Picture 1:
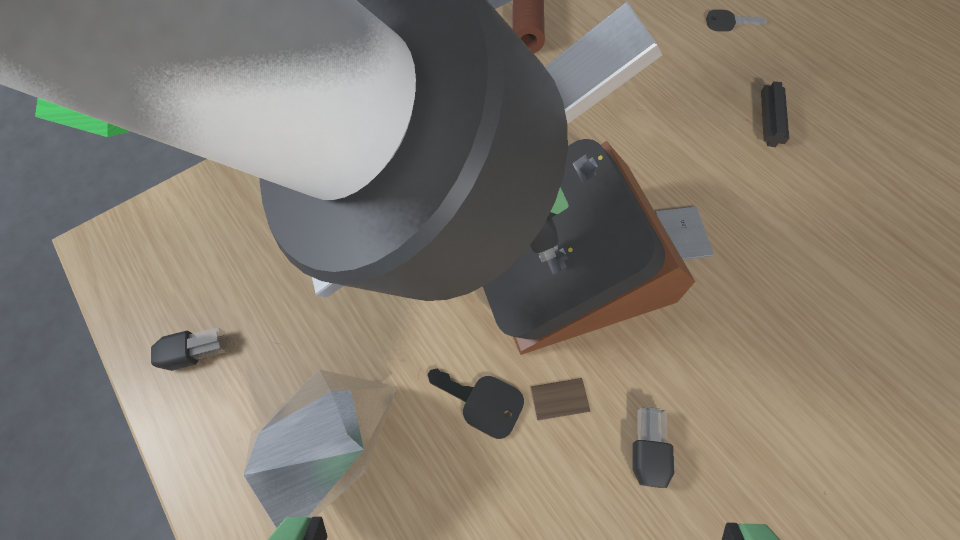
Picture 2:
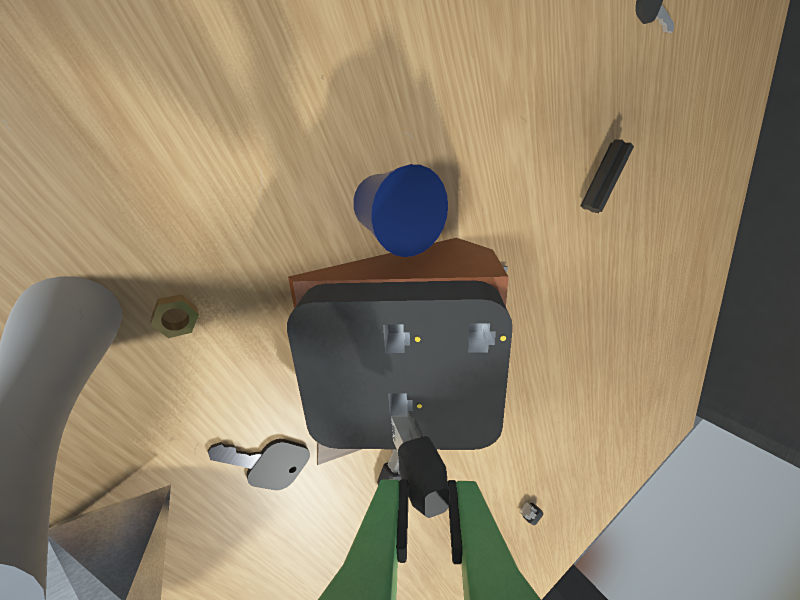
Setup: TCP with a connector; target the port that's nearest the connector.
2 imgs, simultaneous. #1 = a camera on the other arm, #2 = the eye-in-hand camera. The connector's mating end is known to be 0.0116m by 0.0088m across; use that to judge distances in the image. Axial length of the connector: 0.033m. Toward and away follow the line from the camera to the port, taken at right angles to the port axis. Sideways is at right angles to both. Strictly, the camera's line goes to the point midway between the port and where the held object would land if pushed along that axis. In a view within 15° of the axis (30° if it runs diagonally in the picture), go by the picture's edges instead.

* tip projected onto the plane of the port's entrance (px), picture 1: (556, 255)
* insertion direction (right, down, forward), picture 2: [0.05, -0.43, 0.90]
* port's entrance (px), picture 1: (554, 259)
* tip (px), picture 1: (544, 248)
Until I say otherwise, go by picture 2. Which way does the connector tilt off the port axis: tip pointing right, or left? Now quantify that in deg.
22 deg left
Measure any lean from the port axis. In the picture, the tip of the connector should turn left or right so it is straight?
right
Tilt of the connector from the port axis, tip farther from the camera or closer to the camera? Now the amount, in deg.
3 deg farther
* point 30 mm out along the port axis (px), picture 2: (392, 468)
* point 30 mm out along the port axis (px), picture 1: (523, 243)
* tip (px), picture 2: (400, 425)
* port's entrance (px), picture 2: (398, 405)
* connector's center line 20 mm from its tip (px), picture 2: (420, 467)
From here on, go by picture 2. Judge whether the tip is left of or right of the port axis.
right
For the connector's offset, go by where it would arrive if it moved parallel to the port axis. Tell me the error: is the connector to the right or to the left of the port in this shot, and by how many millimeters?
To the right, 1.4 millimeters
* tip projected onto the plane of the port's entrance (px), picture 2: (401, 402)
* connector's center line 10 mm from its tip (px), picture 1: (541, 238)
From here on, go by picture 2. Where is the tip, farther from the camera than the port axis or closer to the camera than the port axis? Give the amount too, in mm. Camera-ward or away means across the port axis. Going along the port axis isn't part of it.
1.6 mm closer
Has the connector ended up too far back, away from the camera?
No
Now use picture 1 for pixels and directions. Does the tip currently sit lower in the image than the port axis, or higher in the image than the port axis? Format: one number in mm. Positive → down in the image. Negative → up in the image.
-2.2
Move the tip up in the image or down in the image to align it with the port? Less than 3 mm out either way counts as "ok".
ok
